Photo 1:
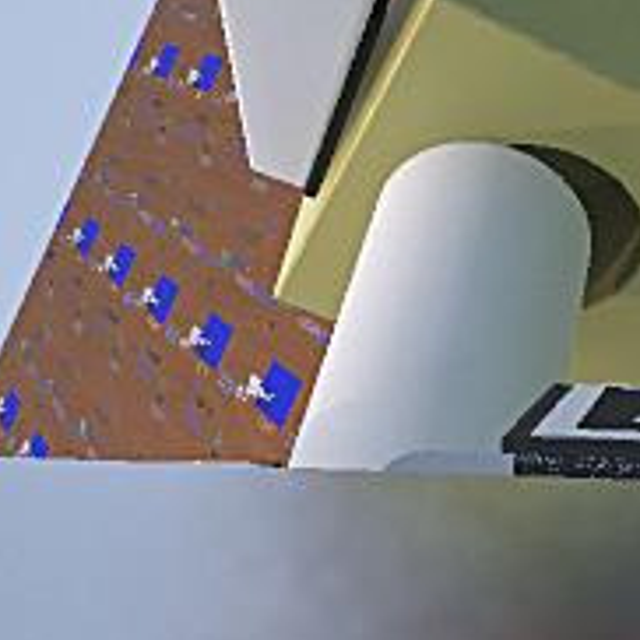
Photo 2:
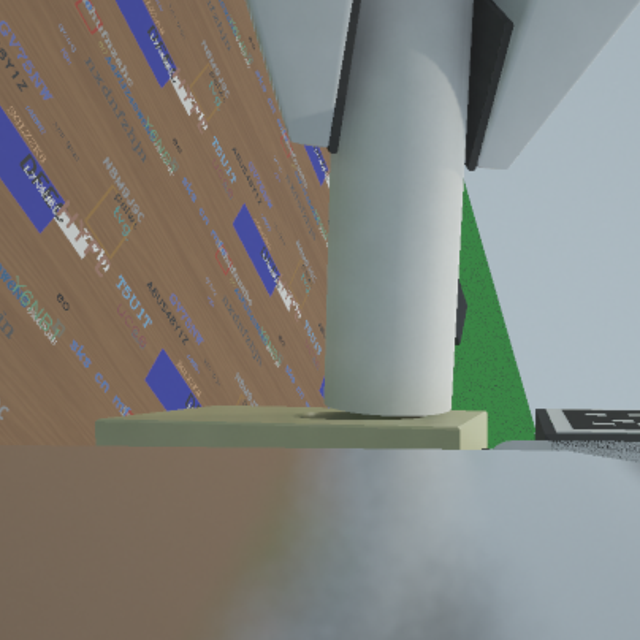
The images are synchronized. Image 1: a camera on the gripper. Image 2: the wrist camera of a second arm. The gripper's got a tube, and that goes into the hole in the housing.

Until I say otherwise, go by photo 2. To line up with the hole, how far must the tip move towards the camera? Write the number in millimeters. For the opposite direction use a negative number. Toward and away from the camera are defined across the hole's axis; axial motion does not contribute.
0.3

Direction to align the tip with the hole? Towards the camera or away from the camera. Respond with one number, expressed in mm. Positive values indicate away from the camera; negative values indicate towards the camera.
-0.3

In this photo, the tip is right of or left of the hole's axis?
Right

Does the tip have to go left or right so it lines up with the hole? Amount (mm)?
Left, 4.2 mm

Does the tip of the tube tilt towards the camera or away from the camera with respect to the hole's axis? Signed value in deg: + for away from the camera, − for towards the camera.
6.2

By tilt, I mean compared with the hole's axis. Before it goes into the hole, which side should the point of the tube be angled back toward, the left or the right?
It should be angled back toward the right.

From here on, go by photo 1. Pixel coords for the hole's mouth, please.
[536, 233]

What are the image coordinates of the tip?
[483, 234]

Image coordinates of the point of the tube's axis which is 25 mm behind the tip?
[434, 426]

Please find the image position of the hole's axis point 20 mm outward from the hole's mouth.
[506, 402]

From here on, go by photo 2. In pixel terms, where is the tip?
[388, 405]

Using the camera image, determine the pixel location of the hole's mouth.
[357, 415]

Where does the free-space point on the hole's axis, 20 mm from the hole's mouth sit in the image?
[358, 271]

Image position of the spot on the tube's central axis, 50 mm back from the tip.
[403, 27]

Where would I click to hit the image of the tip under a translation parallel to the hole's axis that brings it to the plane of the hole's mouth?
[388, 415]

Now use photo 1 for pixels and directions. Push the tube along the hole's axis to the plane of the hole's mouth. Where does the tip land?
[486, 223]
